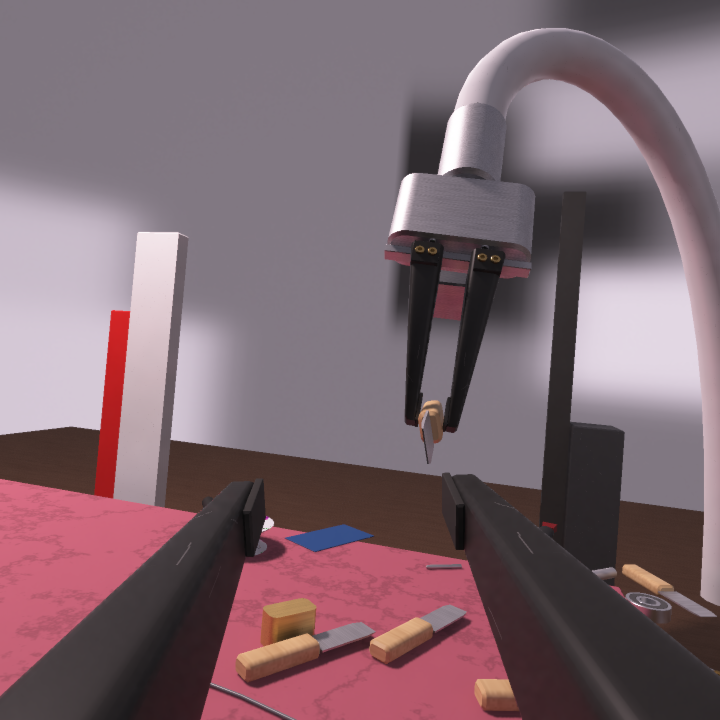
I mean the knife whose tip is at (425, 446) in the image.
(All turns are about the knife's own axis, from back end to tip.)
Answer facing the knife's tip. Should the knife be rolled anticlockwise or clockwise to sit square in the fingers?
Clockwise
